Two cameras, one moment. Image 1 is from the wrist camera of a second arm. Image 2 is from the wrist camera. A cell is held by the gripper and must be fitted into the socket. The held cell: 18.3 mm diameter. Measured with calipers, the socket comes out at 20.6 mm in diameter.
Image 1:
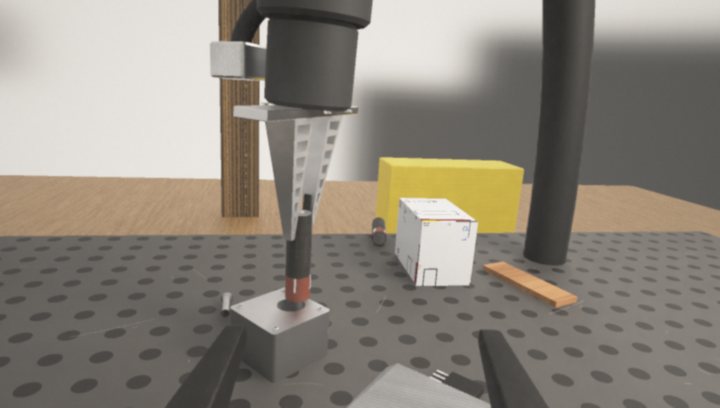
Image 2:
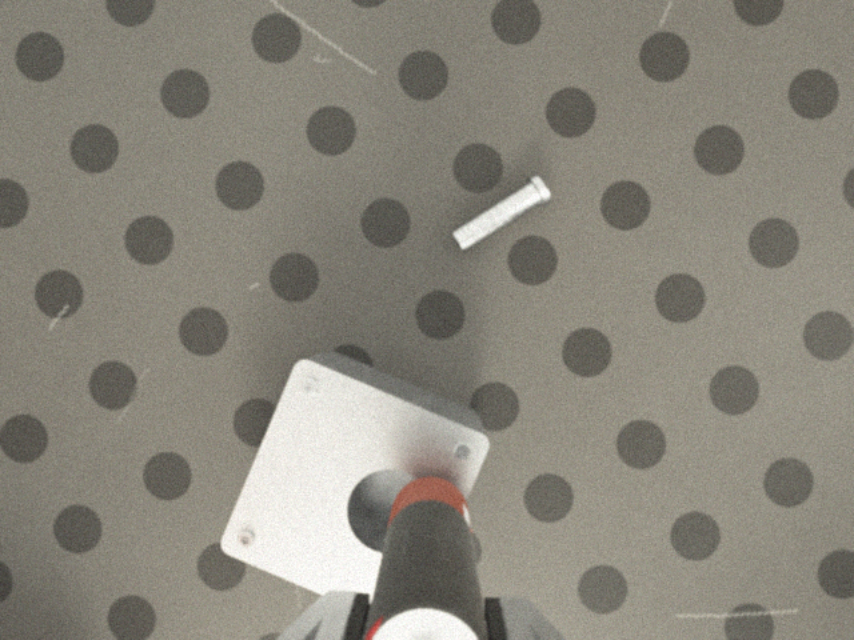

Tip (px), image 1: (297, 297)
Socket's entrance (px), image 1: (291, 304)
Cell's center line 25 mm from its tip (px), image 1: (298, 265)
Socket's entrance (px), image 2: (389, 511)
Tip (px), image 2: (430, 514)
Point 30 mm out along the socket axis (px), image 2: (377, 560)
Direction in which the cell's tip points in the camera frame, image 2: [0.02, -0.02, 1.00]
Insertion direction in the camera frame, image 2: [0.02, -0.02, 1.00]
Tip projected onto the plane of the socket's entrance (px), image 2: (430, 512)
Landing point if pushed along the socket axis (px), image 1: (297, 299)
